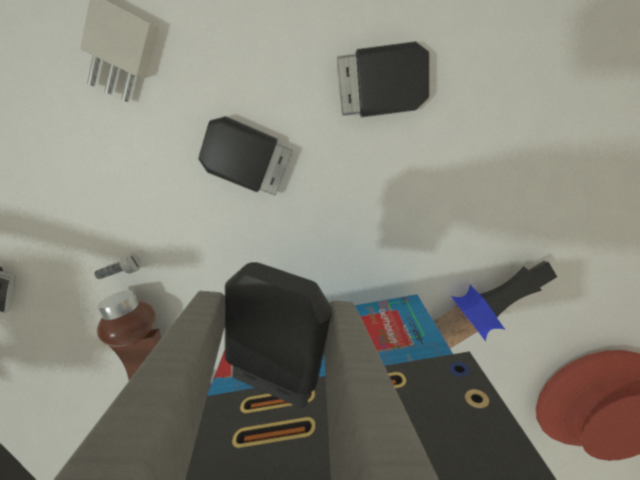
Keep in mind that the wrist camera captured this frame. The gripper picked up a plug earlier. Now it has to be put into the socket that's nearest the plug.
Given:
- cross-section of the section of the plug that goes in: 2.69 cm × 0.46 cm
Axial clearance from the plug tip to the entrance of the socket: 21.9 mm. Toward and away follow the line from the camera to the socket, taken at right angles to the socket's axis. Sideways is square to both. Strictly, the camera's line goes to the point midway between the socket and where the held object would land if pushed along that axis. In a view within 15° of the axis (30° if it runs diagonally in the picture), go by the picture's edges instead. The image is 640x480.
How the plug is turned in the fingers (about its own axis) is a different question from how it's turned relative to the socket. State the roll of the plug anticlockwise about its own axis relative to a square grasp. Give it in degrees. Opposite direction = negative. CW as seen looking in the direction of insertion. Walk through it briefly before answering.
Across its tip, its midline runs from (233, 371) to (306, 404)
Square in the fingers, that would run from (226, 385) to (310, 388)
So it's rolled about 24° clockwise
So: -24
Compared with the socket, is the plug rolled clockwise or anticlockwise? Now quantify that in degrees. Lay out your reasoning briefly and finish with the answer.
Across its tip, its midline runs from (233, 371) to (306, 404)
Matched to the socket, that would run from (226, 384) to (310, 389)
So it's rolled about 22° clockwise
So: 22 degrees clockwise
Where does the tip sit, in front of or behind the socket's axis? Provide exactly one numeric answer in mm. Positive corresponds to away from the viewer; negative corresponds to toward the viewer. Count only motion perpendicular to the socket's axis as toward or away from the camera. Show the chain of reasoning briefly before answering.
Tip at (268, 387), socket at (273, 432)
Gap along the axis ≈ 21.9 mm
Pushed straight in, it lands at (284, 434)
Its miss has a component of 7.0 px toward the viewer
Scale that way ≈ 2.48 px/mm
Offset = 7.0 / 2.48 = 2.8 mm
So: -2.8
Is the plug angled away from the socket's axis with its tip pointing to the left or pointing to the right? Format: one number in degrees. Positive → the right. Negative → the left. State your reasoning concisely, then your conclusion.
Tip at (268, 387)
30 mm back along its center line: (275, 315)
If it were straight, that would be at (243, 309)
The difference has a component of 27.4 px to the right
At about 3.65 px/mm, that's 27.4 / 3.65 = 7.5 mm
Its rear end leans asin(7.5 / 30) = 14° that way, so its tip points to the left
So: -14
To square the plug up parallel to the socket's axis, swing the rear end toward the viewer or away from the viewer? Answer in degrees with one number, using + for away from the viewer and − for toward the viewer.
+13
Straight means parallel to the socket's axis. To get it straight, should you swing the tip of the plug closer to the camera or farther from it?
closer
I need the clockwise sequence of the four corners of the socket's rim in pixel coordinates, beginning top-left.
(237, 431), (311, 419), (311, 432), (234, 445)
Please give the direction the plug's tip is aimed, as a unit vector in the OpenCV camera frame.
[-0.14, 0.88, 0.45]
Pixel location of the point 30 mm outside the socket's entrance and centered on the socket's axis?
(251, 366)
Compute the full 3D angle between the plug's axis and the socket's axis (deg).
20
